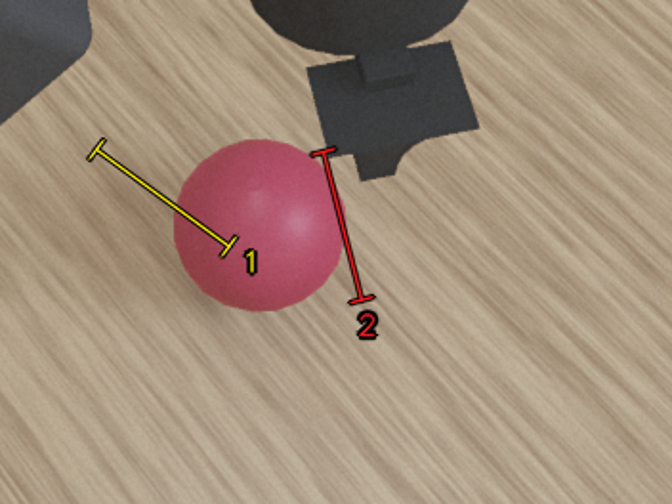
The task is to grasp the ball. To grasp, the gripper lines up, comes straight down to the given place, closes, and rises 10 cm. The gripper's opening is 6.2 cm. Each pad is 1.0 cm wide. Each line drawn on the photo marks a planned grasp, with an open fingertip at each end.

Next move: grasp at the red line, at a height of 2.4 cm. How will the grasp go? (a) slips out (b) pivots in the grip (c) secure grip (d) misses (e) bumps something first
a
